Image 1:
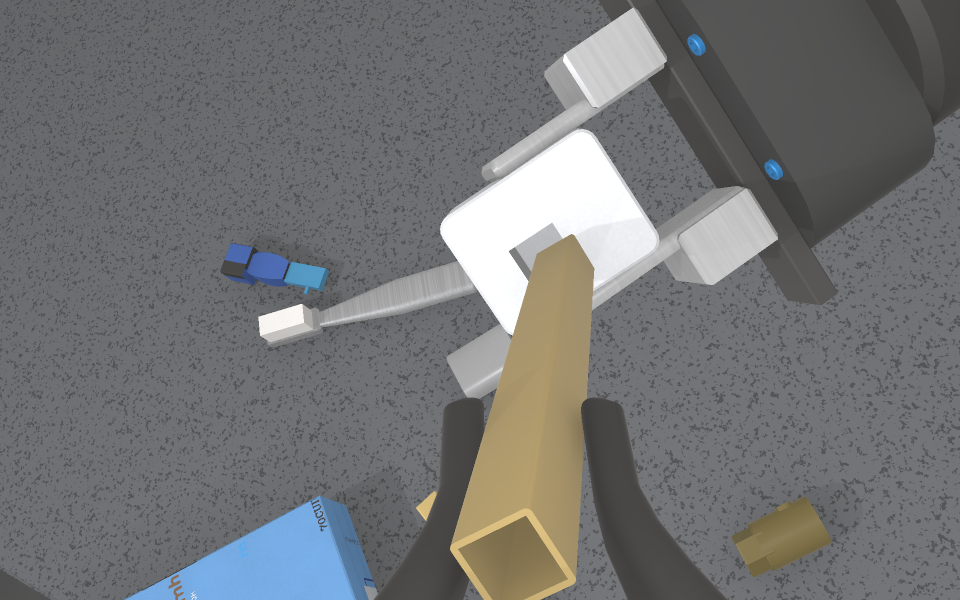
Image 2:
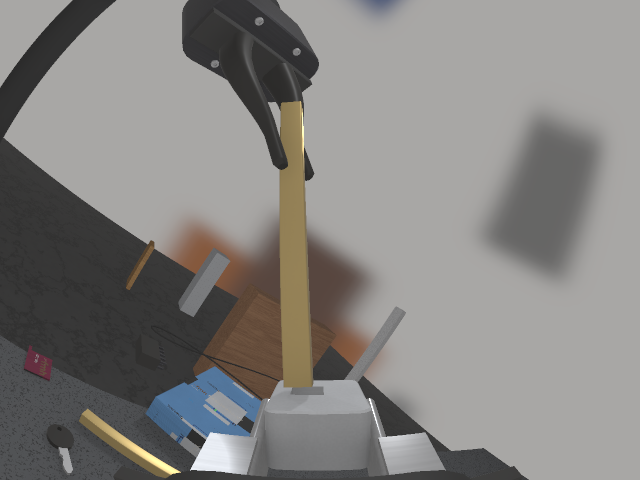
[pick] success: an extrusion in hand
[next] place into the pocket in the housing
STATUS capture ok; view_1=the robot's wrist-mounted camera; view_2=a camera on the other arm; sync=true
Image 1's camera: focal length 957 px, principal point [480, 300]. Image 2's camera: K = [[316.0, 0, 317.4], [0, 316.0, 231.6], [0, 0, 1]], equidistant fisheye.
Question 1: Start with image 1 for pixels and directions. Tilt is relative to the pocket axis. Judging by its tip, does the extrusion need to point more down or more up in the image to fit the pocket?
down
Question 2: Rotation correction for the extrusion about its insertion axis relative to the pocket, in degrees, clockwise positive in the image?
-2
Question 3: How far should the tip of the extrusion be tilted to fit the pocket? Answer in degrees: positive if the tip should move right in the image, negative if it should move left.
-4°
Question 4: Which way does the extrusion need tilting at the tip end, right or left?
Left
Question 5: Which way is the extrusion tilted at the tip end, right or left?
Right
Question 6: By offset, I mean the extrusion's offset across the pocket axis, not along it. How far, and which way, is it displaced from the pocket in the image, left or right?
4.6 mm right
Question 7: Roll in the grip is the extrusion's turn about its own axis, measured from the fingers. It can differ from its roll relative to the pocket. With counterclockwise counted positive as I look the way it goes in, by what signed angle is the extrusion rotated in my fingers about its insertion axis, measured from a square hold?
32°
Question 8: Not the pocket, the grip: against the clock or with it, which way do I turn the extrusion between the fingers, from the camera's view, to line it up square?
with
